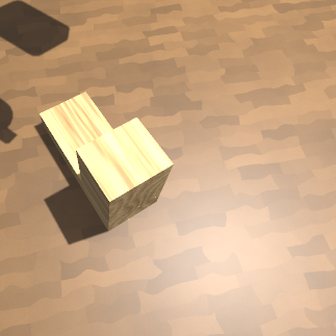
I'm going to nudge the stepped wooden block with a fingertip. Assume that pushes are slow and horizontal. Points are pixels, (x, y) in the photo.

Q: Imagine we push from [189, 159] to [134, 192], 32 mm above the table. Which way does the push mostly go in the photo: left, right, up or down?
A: left

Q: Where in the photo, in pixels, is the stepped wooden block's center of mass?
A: [108, 164]

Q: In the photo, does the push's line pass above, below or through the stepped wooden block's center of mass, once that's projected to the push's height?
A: Below it

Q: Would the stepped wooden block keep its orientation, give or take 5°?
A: No
